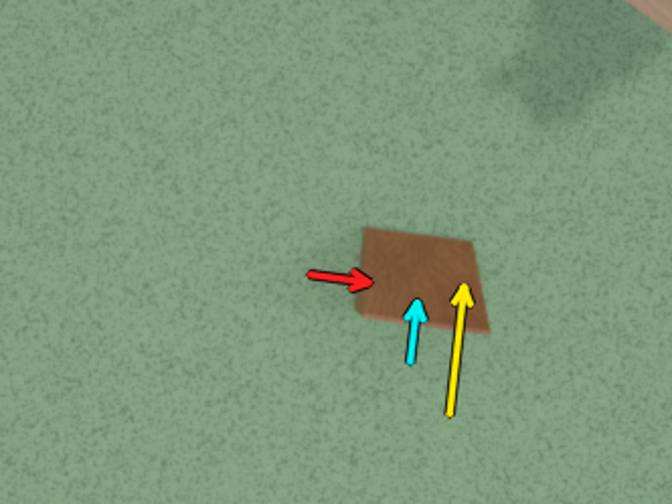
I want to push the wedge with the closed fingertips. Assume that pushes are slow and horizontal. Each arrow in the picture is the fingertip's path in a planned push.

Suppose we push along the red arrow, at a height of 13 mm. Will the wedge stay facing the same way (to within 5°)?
Yes.
